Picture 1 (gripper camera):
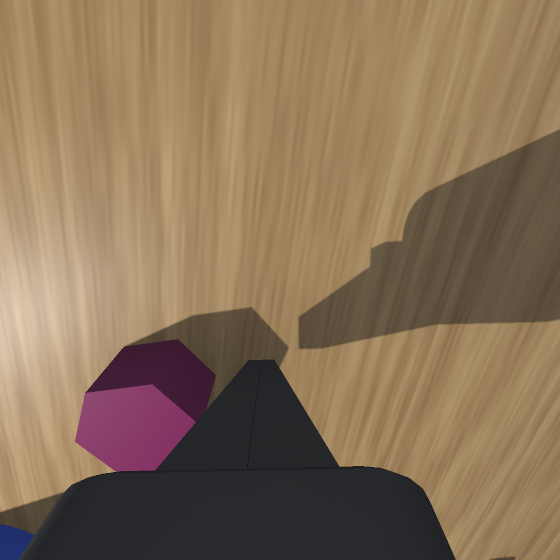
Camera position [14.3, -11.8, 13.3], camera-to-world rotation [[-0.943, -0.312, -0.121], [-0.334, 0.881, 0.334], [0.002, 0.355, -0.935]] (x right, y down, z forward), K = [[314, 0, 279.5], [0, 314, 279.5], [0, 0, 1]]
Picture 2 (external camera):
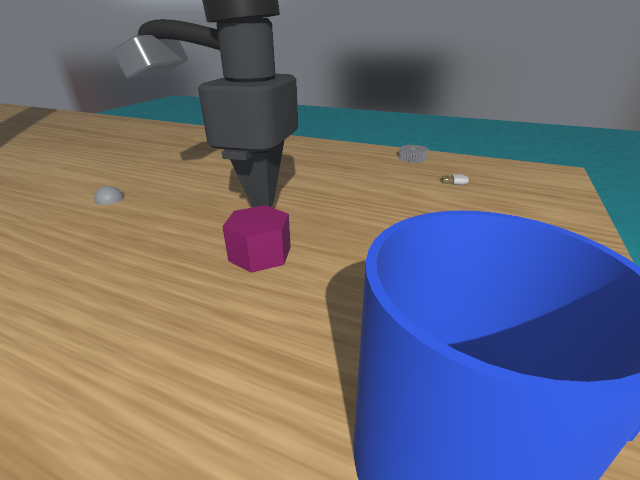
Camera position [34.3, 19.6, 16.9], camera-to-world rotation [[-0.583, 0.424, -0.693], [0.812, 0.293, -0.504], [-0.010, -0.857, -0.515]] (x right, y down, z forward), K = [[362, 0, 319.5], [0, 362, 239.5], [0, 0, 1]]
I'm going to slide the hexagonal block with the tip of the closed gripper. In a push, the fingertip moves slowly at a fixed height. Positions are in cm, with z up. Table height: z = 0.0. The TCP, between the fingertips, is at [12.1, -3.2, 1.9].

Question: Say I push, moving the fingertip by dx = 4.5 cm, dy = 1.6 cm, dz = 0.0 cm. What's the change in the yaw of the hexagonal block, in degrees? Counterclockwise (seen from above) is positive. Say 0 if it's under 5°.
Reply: 24
